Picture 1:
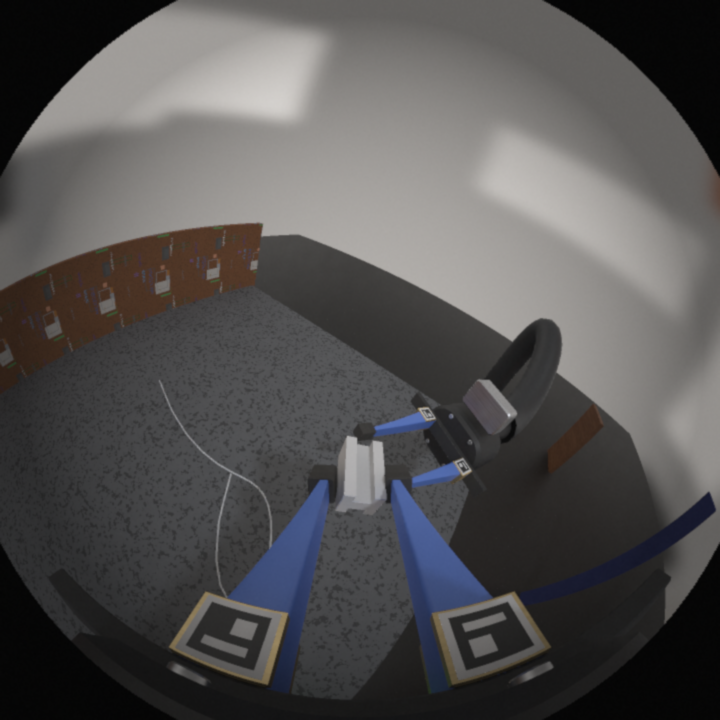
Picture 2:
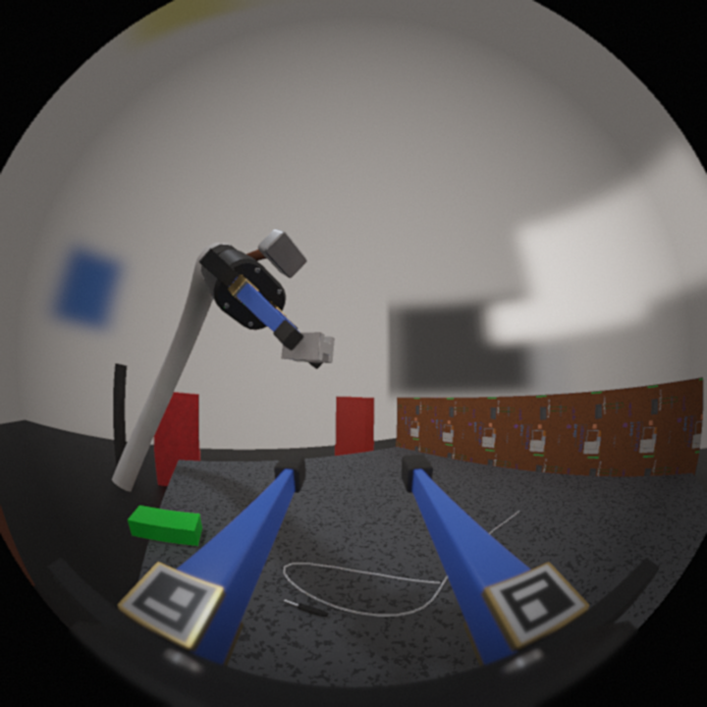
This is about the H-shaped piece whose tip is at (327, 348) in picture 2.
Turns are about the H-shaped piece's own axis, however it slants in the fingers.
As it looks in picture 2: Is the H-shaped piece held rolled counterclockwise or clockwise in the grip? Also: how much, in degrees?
16 degrees counterclockwise
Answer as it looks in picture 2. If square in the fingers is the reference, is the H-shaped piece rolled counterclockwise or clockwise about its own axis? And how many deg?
16 degrees counterclockwise
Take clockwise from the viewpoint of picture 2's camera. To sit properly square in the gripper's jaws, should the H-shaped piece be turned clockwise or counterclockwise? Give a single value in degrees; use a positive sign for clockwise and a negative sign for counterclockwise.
16
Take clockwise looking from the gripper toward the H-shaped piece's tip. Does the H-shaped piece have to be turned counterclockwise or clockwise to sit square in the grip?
Counterclockwise
